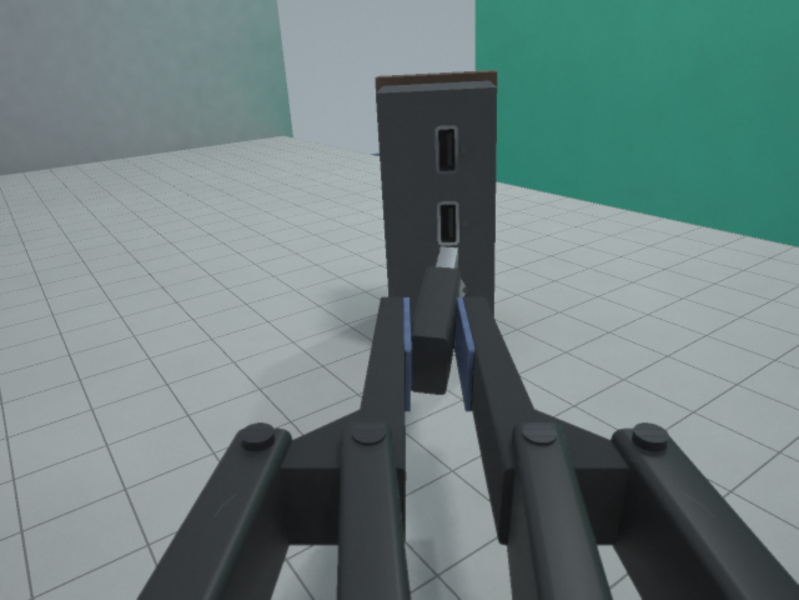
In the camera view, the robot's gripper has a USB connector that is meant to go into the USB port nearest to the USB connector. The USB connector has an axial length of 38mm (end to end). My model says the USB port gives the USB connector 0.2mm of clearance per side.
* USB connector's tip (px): (448, 267)
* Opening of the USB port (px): (448, 223)
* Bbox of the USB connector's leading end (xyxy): [439, 246, 458, 287]
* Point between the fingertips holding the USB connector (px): (432, 324)
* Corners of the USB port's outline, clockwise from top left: (440, 204), (455, 204), (456, 242), (441, 242)
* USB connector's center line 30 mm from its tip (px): (433, 341)
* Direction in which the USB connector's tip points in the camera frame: [0.18, -0.57, 0.80]
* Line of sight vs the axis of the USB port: 16°
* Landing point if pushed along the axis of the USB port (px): (446, 222)
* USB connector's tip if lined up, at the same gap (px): (451, 268)
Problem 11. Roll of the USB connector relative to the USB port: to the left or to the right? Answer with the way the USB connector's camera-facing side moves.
Right
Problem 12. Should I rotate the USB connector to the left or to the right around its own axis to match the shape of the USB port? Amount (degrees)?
Left, 3°
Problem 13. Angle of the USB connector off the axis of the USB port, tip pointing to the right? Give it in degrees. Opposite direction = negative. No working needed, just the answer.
8
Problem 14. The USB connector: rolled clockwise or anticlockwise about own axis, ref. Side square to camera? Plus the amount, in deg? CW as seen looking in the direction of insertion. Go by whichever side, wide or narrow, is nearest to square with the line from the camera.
Anticlockwise, 9°
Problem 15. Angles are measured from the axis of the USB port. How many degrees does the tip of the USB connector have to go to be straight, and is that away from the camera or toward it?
11°, away from the camera
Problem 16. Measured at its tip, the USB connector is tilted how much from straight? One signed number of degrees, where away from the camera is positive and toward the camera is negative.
-11°
